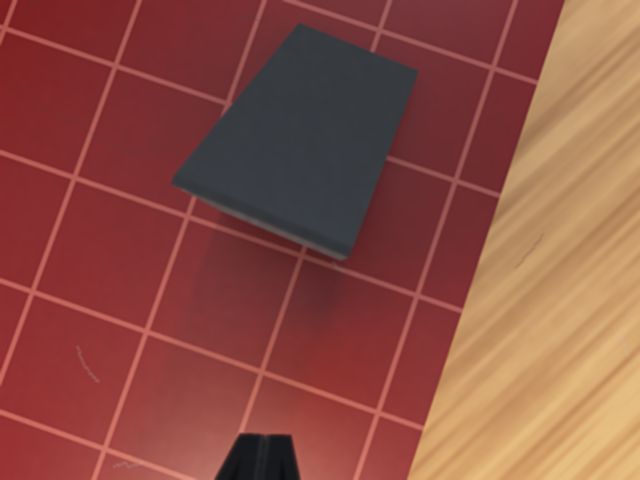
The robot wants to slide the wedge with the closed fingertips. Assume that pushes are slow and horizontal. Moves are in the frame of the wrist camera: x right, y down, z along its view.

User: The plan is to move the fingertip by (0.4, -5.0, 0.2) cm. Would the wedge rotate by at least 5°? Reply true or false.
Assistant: false

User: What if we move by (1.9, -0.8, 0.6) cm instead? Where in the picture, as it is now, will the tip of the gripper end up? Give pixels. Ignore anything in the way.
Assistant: (363, 414)

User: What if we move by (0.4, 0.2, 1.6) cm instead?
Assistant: (290, 444)
